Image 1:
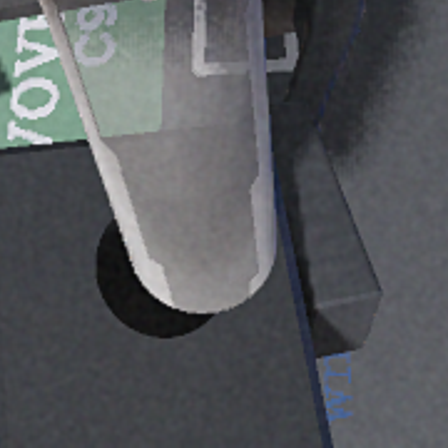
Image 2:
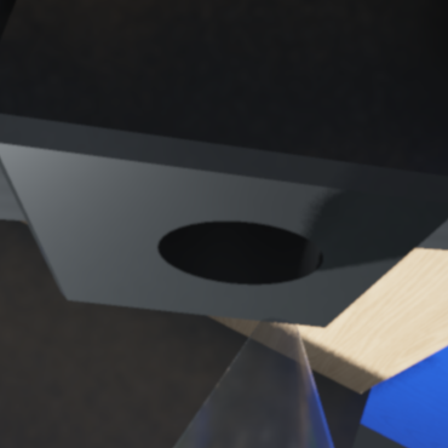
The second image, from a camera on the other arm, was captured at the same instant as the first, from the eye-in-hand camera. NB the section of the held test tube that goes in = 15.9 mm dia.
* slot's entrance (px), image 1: (162, 265)
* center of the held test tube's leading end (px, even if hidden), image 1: (211, 281)
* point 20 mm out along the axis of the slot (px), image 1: (172, 221)
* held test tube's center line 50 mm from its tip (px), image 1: (167, 71)
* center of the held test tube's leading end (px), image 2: (278, 327)
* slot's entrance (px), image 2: (240, 257)
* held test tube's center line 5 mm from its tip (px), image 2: (271, 376)
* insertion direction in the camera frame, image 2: [0.07, -0.86, 0.50]
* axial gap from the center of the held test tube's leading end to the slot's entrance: 6 mm
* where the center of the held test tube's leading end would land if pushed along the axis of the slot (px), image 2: (280, 275)
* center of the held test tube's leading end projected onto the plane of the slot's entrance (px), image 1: (206, 292)
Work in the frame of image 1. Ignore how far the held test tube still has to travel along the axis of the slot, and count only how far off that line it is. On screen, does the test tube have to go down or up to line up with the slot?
Up
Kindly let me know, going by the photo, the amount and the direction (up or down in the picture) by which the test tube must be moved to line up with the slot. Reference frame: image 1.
Up, 3 mm
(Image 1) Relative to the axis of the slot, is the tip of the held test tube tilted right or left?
right
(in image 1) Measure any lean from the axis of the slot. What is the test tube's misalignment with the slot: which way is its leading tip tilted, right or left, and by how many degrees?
Right, 8.8 degrees
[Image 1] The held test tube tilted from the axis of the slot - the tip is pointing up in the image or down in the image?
down
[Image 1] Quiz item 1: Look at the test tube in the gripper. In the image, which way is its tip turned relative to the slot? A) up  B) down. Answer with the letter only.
B
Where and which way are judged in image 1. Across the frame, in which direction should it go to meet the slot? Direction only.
left
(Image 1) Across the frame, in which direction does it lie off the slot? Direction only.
right
